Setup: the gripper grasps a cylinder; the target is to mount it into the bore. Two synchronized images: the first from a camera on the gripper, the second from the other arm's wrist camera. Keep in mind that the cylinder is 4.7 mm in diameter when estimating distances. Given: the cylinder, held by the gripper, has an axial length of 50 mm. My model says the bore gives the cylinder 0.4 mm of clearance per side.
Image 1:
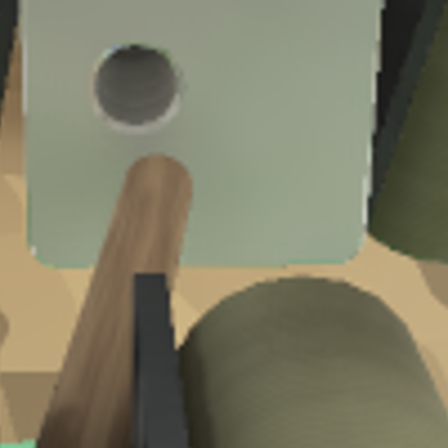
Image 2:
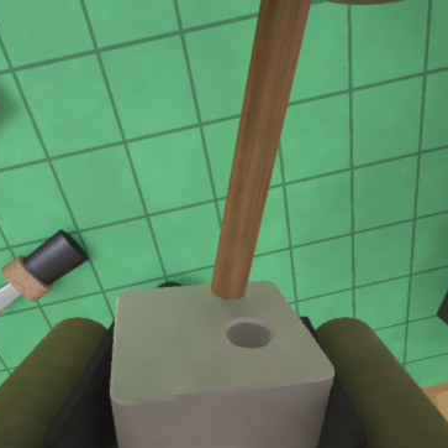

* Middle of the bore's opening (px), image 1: (136, 87)
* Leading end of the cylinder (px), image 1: (158, 185)
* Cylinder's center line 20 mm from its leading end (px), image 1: (123, 317)
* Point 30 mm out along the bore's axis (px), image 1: (156, 278)
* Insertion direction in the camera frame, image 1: [-0.03, -0.39, 0.92]
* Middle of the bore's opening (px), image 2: (249, 331)
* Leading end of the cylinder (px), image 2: (227, 292)
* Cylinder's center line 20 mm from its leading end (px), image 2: (259, 130)
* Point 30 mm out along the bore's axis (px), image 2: (272, 34)
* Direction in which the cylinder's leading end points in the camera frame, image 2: [-0.17, 0.87, 0.47]
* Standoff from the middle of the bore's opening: 2.2 mm
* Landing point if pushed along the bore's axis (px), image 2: (227, 306)
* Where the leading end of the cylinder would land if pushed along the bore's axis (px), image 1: (157, 173)

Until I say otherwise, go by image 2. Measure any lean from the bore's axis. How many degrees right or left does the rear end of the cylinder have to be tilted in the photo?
8° left.

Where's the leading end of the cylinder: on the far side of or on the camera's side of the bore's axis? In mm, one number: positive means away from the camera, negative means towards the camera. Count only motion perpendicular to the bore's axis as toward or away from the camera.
5.5

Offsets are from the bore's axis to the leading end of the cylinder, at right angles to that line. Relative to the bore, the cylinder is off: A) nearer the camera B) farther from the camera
B

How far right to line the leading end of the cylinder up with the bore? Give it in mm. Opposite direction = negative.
3.0

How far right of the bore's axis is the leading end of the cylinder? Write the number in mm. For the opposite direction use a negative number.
-3.0

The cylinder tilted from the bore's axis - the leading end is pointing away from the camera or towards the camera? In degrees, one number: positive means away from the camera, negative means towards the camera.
-2

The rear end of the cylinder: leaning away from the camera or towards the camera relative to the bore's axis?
Away

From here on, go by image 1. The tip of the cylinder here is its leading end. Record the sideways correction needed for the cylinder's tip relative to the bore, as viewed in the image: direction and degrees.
Left, 8°
